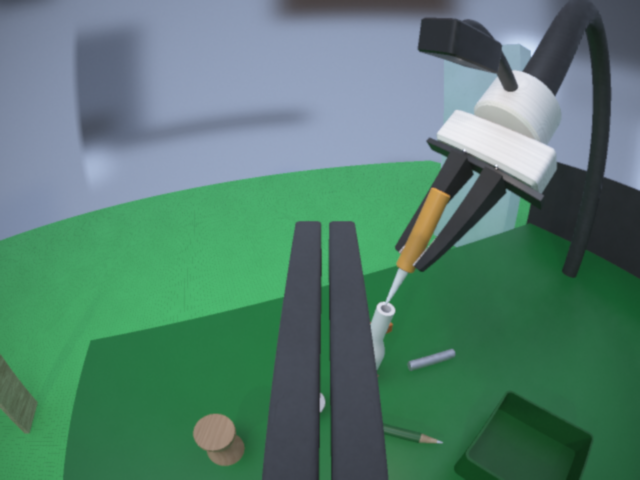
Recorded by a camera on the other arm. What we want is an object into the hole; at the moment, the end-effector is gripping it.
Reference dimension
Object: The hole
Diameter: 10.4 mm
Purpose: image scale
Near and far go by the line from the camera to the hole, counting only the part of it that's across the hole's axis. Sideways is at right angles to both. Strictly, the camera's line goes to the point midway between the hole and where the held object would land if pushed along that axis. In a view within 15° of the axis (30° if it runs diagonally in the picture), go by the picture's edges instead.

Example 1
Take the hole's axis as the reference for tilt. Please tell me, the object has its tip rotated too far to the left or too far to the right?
Too far to the left.
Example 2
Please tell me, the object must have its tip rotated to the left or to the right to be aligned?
To the right.
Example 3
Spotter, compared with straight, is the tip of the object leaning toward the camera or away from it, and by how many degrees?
Toward the camera, 17°
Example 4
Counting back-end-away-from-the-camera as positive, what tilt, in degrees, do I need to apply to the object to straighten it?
-17 degrees
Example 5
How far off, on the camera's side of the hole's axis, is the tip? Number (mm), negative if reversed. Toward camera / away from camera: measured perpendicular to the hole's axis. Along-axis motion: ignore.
1.4
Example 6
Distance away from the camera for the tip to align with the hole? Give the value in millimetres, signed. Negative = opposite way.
1.4
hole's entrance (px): (386, 308)
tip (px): (385, 304)
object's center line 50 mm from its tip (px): (411, 255)
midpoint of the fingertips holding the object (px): (407, 260)
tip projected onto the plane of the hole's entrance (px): (384, 309)
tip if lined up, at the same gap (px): (387, 303)
